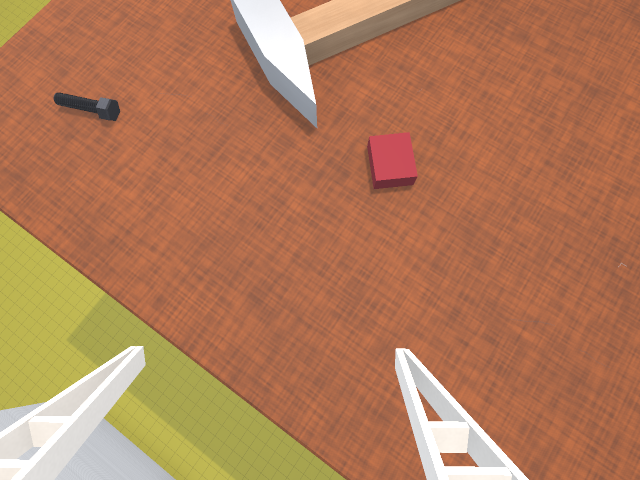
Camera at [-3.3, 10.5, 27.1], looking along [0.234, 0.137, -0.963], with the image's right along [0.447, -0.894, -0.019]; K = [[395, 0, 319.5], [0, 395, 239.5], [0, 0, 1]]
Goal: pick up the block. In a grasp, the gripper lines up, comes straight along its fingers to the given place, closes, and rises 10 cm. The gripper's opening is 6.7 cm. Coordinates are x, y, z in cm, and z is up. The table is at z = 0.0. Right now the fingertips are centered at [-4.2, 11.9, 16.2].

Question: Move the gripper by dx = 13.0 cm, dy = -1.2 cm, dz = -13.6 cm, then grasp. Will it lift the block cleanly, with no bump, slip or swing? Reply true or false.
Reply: false

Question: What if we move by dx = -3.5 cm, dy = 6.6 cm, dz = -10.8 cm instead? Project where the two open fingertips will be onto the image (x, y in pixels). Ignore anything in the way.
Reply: [96, 356] and [220, 357]

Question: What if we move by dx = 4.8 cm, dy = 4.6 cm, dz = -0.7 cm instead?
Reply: [118, 154] and [321, 154]
